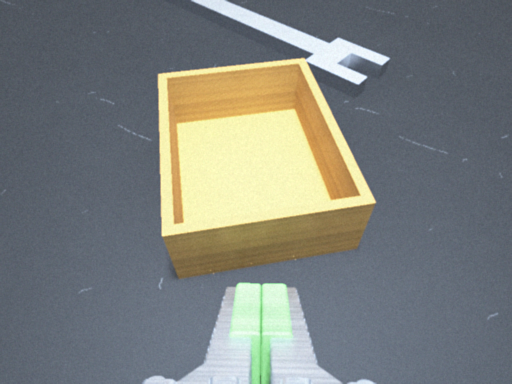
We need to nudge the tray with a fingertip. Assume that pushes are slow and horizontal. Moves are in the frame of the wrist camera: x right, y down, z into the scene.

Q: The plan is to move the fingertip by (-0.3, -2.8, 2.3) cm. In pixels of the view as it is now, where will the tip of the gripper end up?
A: (253, 225)

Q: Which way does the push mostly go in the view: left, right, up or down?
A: up

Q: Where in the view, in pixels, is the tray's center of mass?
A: (249, 161)

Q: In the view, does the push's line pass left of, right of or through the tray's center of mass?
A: Through it

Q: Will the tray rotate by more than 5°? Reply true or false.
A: false

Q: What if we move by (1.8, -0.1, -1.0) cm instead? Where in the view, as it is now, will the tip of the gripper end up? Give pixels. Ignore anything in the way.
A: (316, 318)

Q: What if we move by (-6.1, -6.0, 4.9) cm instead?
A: (133, 154)

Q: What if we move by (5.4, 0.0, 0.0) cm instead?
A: (414, 312)
